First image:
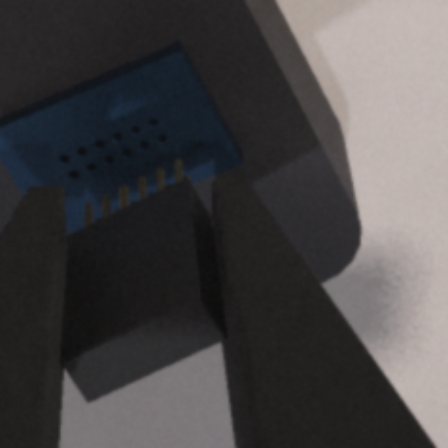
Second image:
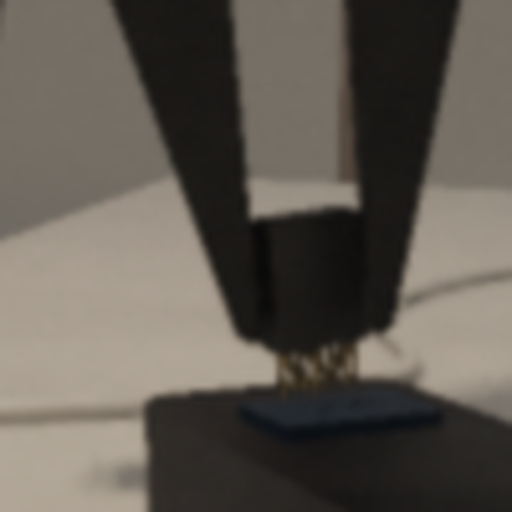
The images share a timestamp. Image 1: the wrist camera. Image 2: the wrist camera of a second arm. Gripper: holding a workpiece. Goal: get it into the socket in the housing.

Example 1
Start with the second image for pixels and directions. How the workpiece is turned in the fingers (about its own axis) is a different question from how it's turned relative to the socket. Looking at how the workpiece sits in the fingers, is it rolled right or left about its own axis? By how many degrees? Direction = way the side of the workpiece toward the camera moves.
27° right
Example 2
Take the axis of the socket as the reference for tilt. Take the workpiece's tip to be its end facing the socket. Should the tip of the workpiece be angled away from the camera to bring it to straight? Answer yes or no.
no
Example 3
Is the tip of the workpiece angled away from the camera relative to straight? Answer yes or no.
yes
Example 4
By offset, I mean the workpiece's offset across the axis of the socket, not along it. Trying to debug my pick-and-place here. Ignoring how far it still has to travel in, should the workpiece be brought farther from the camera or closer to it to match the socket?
Closer
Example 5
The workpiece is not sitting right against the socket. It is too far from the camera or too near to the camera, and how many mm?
Too far from the camera, by 4.6 mm.
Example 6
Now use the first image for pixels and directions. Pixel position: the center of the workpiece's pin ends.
(138, 192)
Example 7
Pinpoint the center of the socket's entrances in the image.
(113, 149)
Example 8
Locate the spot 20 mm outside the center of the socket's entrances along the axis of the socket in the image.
(96, 254)
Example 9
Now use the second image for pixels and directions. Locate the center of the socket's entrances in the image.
(339, 406)
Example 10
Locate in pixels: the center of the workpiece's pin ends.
(319, 386)
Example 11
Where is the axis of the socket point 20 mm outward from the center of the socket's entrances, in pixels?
(341, 282)
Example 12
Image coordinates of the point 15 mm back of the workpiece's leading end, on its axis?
(312, 296)
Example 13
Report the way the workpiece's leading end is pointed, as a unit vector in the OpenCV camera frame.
[0.05, 0.94, 0.34]
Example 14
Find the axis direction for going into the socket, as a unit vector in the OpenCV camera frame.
[-0.03, 0.96, 0.28]
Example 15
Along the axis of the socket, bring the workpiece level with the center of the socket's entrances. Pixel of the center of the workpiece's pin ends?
(319, 399)
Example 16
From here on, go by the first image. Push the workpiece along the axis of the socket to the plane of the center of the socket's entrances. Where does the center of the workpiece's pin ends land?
(139, 181)
